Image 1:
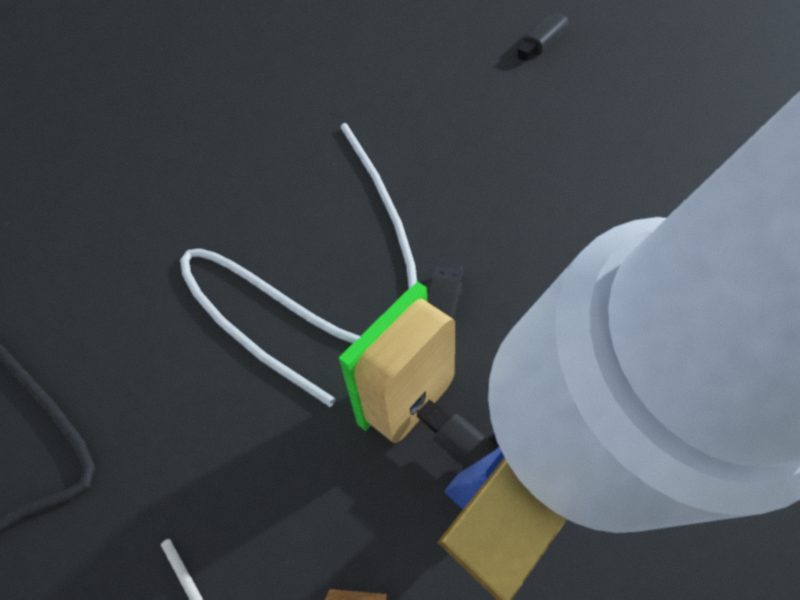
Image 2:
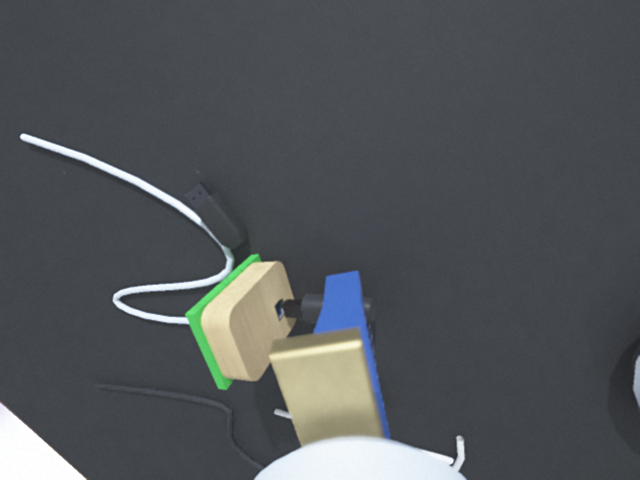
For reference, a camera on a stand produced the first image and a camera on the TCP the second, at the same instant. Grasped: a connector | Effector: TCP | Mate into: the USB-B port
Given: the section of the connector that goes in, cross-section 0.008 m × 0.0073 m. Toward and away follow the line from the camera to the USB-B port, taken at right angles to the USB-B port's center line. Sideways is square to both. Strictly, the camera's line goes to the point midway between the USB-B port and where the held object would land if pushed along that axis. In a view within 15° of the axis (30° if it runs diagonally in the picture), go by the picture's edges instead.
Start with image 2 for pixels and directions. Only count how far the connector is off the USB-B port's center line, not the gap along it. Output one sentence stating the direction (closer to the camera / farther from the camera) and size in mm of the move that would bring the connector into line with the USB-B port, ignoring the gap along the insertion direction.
Move it 1 mm closer to the camera.
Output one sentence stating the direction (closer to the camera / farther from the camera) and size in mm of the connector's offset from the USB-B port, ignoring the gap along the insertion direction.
The connector is 1 mm farther from the camera.
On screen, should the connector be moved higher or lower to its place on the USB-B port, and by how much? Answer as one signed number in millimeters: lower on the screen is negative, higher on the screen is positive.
-1 mm
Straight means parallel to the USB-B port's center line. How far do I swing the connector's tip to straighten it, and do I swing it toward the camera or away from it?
2°, away from the camera
